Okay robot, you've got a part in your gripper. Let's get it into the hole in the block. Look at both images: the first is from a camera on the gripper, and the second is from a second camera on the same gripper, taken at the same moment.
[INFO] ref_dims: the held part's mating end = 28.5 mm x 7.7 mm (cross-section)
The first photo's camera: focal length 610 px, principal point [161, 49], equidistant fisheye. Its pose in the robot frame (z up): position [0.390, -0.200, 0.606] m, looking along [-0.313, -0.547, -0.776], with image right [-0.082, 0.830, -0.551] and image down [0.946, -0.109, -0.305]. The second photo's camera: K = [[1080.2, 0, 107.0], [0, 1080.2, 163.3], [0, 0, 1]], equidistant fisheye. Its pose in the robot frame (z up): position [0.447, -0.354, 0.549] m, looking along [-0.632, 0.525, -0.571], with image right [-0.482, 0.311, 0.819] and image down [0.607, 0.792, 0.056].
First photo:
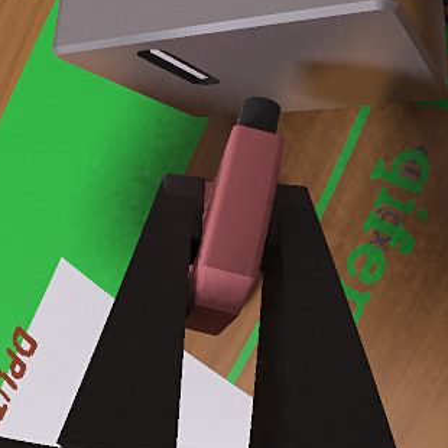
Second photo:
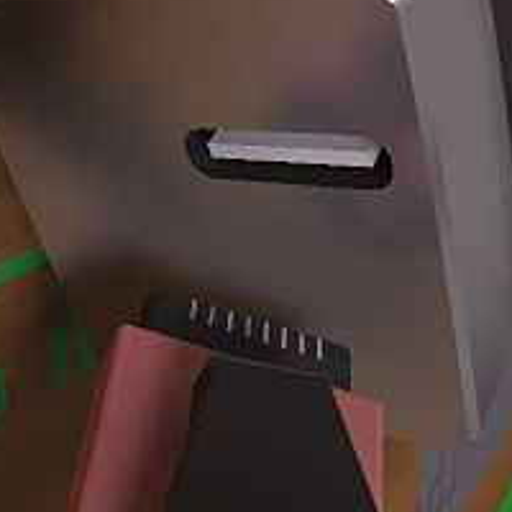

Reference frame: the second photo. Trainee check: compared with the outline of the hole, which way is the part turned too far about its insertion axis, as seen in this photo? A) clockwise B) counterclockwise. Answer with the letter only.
A
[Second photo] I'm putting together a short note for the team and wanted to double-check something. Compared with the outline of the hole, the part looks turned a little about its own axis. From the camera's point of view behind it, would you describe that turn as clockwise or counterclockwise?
Clockwise
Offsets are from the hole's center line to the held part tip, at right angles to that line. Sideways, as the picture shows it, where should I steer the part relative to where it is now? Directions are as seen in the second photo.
Further left
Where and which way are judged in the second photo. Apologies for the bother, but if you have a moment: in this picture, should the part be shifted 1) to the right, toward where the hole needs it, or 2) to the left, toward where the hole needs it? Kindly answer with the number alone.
2
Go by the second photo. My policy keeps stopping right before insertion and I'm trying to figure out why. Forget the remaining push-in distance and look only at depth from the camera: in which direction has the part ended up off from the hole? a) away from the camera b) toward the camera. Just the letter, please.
a
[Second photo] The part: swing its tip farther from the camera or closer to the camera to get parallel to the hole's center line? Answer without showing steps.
closer
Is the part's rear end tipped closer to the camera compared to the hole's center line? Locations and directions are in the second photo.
yes
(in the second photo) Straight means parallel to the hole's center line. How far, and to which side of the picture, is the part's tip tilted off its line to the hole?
16.6° to the left
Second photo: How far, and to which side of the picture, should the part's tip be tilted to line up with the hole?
16.6° to the right
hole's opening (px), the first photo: [180, 68]
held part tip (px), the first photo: [252, 129]
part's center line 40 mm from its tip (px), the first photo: [211, 304]
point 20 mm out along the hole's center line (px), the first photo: [174, 152]
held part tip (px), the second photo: [247, 336]
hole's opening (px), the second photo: [285, 158]
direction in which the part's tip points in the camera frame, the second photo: [0.17, -0.60, 0.79]
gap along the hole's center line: 14.9 mm
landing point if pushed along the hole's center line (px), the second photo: [290, 260]
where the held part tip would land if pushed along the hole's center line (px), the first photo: [255, 65]
